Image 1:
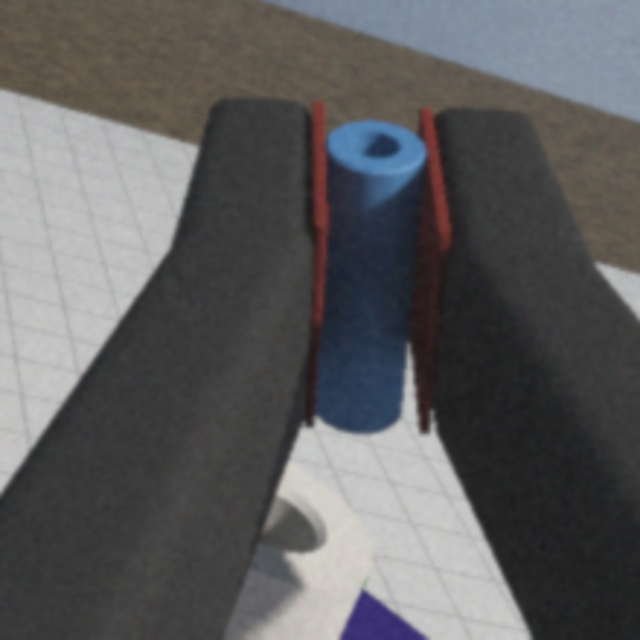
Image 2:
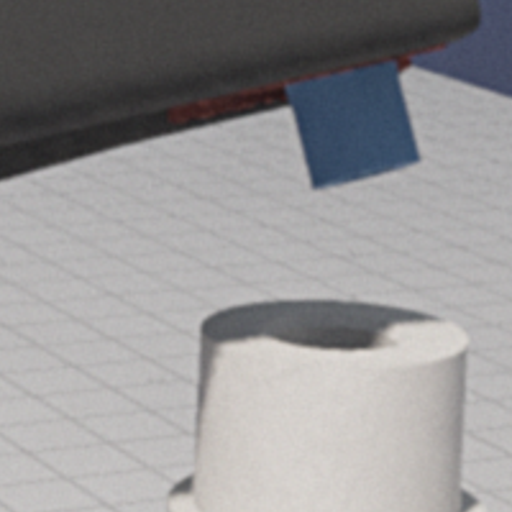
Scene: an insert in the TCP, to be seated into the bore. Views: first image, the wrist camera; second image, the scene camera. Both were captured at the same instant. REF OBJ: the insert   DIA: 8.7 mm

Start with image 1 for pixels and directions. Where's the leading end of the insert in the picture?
(356, 402)

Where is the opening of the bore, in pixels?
(270, 511)

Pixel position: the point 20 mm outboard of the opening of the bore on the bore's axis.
(350, 329)

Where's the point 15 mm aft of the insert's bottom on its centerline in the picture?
(366, 269)

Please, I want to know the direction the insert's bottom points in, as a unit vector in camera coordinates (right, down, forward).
[-0.01, 0.92, 0.39]

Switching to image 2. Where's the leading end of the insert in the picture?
(366, 175)

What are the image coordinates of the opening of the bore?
(334, 331)

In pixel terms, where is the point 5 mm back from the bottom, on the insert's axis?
(350, 111)

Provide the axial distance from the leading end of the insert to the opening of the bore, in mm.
12.9

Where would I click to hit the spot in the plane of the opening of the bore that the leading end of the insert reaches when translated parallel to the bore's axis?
(359, 343)

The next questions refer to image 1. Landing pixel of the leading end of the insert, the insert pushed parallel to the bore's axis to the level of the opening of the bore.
(305, 519)

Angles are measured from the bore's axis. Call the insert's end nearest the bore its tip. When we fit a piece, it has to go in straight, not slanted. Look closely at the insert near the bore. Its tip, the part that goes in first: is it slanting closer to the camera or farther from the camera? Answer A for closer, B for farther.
B

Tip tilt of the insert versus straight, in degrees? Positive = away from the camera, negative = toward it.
+17°

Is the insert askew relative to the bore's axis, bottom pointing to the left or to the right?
right

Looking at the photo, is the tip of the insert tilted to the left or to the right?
To the right.

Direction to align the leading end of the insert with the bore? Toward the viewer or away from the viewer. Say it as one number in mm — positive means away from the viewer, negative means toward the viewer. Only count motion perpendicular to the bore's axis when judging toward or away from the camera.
-1.8

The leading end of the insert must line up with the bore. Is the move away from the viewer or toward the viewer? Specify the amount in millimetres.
1.8 mm toward

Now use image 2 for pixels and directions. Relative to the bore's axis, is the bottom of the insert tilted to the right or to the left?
right

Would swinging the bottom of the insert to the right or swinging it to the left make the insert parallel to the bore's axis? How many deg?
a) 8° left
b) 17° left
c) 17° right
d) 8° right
b

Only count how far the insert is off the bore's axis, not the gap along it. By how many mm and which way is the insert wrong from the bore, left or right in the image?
2.0 mm right

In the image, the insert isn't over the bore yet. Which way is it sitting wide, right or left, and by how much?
Right, 2.0 mm
